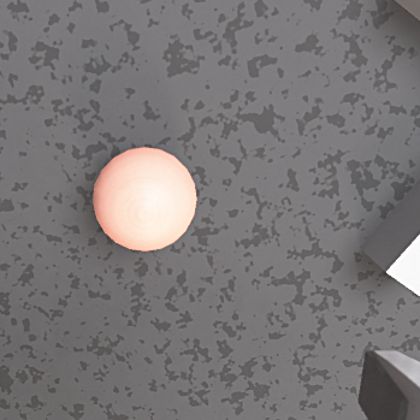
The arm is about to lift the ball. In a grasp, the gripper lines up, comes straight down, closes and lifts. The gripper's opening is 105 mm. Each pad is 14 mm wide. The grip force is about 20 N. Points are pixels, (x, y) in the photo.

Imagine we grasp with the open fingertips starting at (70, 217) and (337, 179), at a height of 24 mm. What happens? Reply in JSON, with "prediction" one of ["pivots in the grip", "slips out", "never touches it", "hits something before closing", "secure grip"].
{"prediction": "secure grip"}
